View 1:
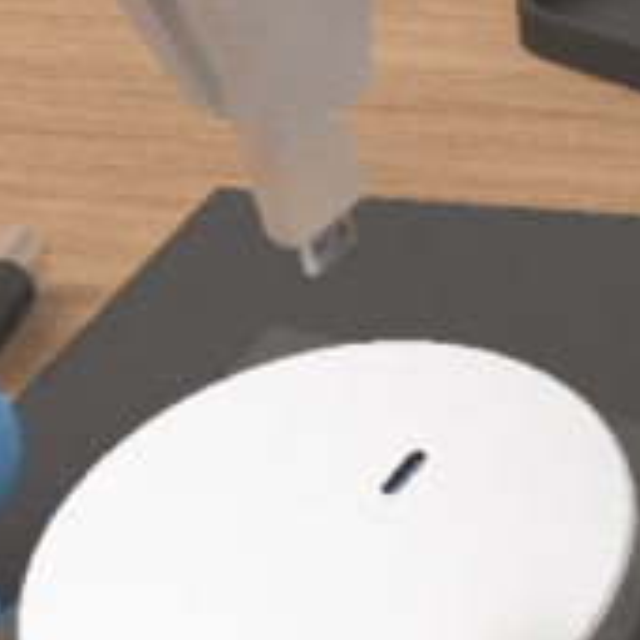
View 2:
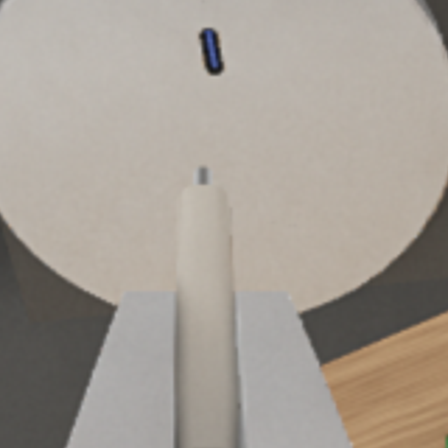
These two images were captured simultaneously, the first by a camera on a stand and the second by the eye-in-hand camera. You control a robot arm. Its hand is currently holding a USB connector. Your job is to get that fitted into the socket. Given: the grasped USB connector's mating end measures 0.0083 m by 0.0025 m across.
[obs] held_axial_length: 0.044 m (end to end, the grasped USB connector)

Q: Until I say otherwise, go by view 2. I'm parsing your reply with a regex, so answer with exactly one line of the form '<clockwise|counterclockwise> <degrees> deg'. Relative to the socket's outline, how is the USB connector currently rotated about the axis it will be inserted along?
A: clockwise 10.0 deg
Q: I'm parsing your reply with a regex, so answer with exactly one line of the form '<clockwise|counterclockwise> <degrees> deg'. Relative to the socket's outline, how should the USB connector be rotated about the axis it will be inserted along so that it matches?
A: counterclockwise 10.0 deg
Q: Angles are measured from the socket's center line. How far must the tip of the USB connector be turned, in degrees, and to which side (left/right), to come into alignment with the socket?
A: 2.4 degrees, right
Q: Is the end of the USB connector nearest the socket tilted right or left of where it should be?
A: left
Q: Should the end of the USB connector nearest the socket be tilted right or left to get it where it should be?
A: right
